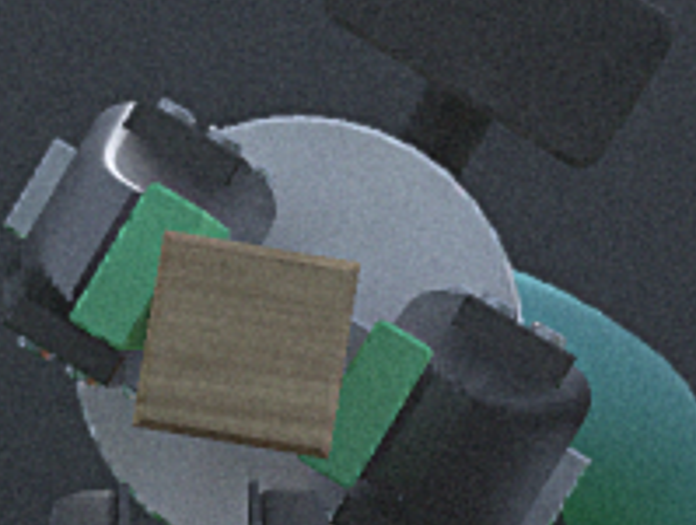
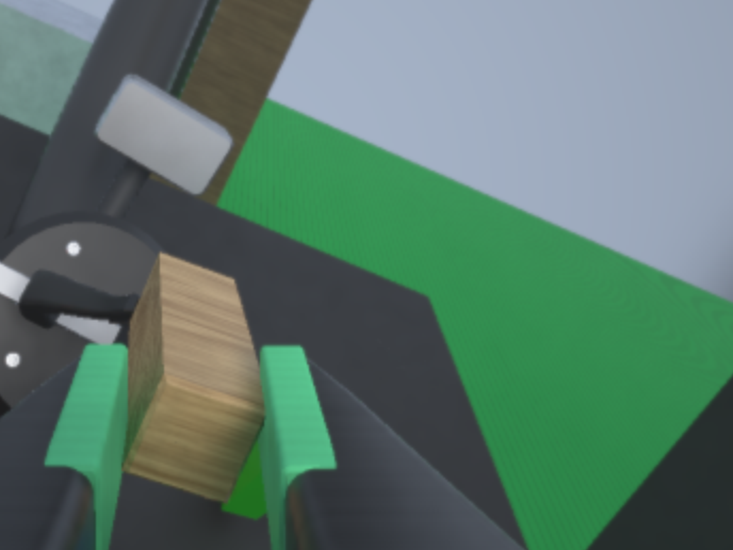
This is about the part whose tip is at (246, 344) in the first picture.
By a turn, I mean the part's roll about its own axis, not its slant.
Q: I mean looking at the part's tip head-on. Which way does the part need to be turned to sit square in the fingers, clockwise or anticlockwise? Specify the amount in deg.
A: clockwise, 22°

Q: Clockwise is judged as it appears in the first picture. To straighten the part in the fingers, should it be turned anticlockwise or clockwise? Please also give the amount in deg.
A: clockwise, 22°

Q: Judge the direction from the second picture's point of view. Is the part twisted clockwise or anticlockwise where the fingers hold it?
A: clockwise

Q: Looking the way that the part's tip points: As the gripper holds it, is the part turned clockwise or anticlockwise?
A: clockwise
